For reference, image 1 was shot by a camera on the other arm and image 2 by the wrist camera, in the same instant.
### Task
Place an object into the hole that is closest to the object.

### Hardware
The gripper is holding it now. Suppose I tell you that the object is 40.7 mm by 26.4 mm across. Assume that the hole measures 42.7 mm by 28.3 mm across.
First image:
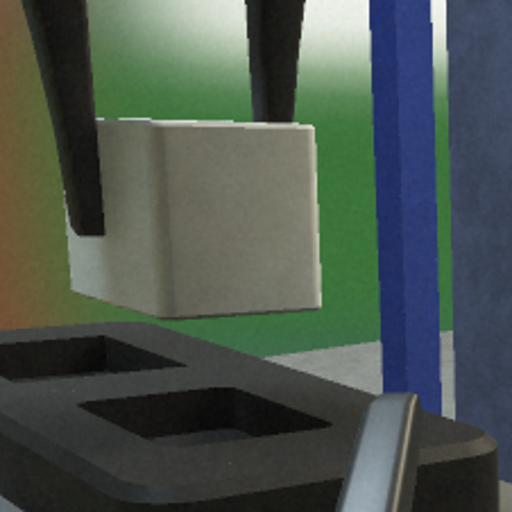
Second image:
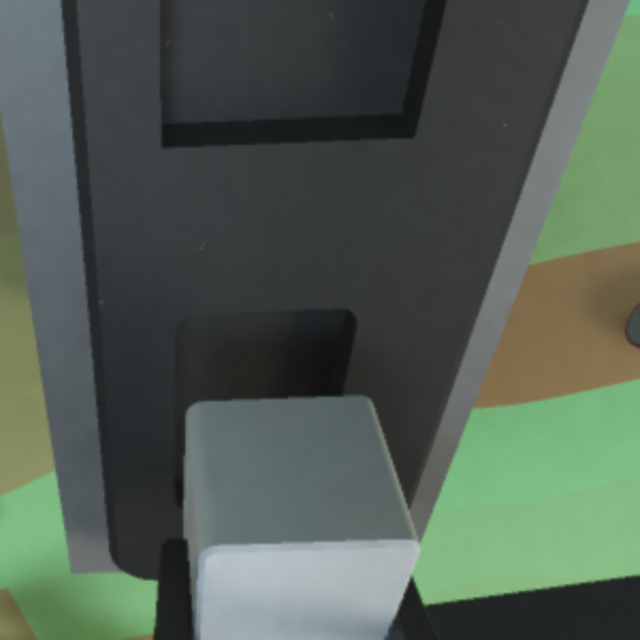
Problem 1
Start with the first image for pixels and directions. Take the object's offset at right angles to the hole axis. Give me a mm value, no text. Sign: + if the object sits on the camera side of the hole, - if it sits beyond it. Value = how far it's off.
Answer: 1

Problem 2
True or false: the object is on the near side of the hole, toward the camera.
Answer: True

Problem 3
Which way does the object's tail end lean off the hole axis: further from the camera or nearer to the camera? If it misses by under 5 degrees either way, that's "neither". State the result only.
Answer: neither

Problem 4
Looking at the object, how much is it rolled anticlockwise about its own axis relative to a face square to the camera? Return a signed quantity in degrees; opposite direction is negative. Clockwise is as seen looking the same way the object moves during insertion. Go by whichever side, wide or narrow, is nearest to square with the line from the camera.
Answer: +22

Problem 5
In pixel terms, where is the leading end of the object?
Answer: x=194, y=301

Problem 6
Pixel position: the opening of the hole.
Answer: x=201, y=414

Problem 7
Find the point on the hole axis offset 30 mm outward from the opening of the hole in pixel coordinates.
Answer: x=188, y=231

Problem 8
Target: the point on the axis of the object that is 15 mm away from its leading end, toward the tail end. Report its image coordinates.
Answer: x=188, y=207

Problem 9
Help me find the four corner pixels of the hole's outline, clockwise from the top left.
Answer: x=70, y=403, x=229, y=385, x=340, y=425, x=167, y=449

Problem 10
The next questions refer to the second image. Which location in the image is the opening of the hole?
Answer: x=255, y=422

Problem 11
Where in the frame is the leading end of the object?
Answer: x=265, y=500

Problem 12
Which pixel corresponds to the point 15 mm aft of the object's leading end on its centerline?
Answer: x=277, y=571

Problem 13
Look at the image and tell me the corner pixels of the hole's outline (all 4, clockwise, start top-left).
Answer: x=175, y=314, x=361, y=307, x=317, y=507, x=173, y=511

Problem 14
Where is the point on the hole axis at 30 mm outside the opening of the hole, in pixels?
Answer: x=275, y=550

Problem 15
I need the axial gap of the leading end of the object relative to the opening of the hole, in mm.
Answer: 19

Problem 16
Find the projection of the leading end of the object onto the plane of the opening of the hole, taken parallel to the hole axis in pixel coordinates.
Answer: x=253, y=425

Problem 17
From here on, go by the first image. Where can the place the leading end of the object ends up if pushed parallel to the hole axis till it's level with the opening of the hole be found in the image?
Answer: x=202, y=415
